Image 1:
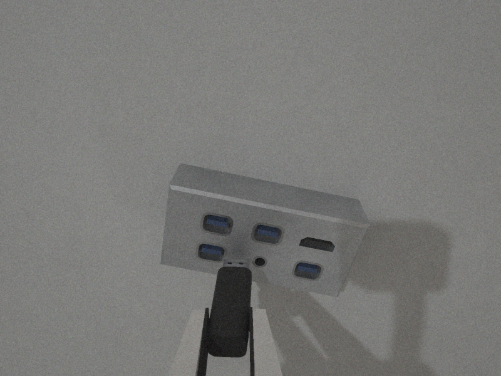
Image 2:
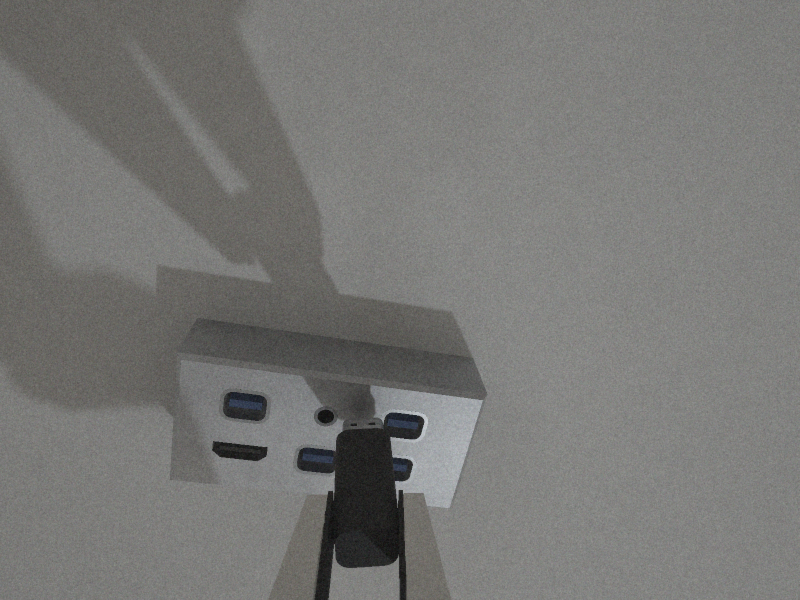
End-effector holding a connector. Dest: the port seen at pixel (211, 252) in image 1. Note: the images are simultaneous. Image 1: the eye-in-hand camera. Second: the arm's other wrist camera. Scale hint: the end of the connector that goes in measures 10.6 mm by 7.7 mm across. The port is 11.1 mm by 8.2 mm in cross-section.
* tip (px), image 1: (236, 265)
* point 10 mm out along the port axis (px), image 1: (207, 268)
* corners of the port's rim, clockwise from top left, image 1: (199, 242), (225, 247), (222, 262), (197, 257)
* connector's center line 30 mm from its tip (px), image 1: (229, 323)
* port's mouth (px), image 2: (403, 426)
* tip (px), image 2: (363, 429)
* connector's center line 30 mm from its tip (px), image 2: (365, 514)
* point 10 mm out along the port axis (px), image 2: (406, 449)
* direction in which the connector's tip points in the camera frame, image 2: [-0.08, -0.40, 0.91]
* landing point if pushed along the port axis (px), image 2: (362, 419)
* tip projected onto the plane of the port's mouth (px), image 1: (236, 258)
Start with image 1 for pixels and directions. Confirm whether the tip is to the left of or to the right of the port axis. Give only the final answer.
right
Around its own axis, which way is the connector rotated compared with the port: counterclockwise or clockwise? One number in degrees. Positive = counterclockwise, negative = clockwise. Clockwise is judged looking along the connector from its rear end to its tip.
11.7
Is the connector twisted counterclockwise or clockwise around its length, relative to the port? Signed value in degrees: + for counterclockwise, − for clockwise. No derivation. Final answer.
11.7
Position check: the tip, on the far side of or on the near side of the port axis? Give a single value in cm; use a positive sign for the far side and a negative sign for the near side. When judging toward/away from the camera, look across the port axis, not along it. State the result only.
0.1
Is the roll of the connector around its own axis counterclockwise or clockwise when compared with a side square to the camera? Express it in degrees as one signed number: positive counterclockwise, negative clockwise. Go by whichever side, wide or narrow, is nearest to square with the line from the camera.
6.1
